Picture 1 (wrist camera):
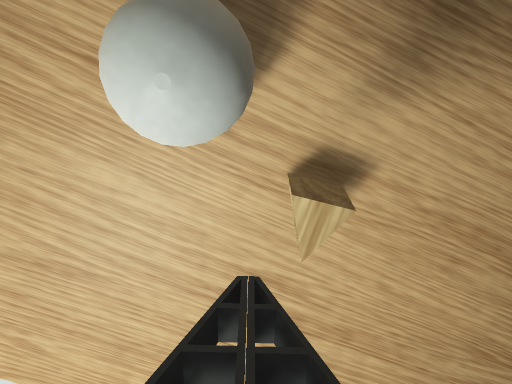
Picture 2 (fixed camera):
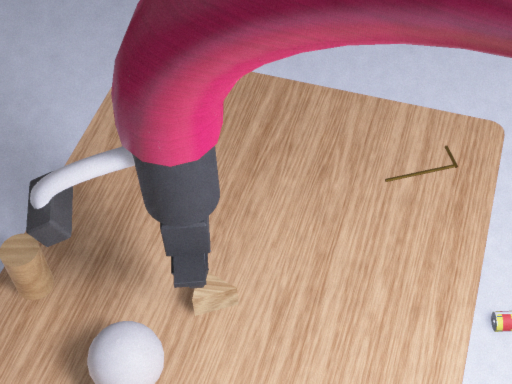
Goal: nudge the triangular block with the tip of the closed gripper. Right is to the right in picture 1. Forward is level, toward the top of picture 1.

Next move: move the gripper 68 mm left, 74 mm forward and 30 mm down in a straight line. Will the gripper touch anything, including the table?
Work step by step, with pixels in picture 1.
Path of the gripper's tip: (247, 287) to (52, 63)
Height above the table: 91 mm to 60 mm
Nothing is in the way.
Answer: No
